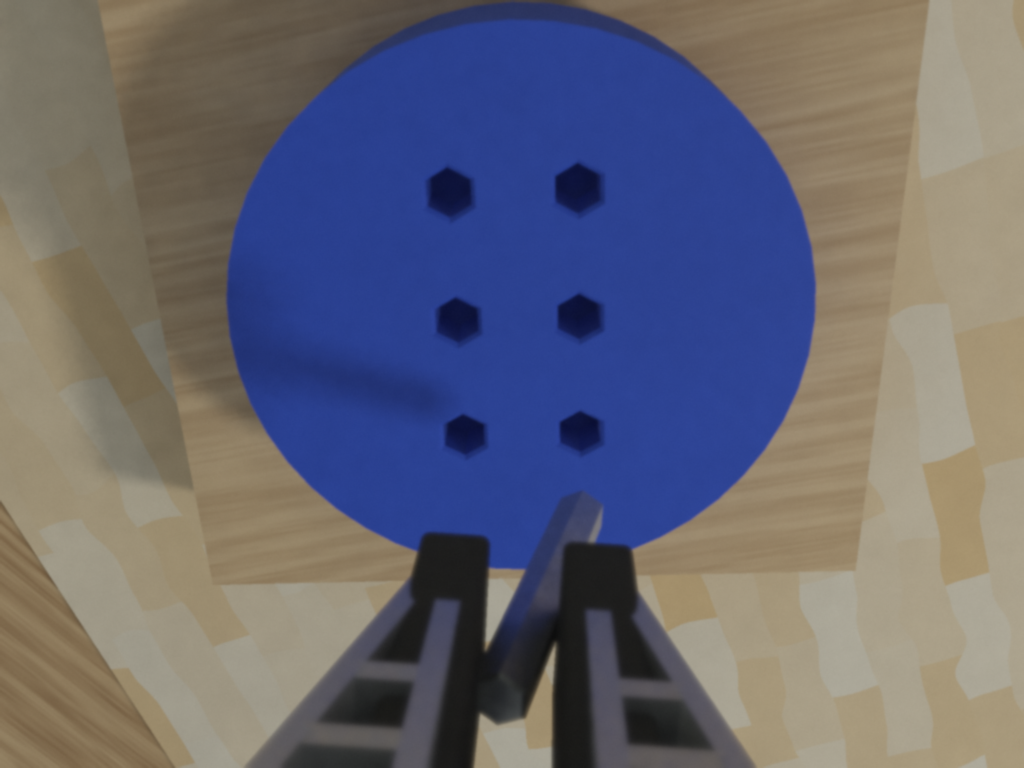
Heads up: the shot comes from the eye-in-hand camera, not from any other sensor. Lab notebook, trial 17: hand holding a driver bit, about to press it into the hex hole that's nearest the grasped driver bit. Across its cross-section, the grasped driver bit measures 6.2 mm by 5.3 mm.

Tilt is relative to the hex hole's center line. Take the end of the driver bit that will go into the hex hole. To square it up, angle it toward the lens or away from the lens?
Toward the lens

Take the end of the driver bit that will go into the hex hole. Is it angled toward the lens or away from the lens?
Away from the lens

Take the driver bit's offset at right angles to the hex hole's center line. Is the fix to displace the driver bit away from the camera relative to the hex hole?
No

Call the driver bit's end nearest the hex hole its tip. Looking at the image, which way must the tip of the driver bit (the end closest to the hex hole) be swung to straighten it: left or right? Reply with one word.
left

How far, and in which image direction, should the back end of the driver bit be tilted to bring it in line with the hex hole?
14° to the right

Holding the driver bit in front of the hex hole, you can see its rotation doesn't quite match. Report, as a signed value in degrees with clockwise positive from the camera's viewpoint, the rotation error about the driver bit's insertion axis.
+4 degrees

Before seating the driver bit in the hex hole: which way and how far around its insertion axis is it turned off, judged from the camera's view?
clockwise 4°

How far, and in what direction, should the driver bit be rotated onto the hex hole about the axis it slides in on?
4 degrees counterclockwise

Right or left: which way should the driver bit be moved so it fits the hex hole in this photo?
right

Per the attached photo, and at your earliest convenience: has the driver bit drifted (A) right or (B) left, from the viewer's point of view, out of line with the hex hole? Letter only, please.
B

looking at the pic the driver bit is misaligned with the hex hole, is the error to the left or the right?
to the left
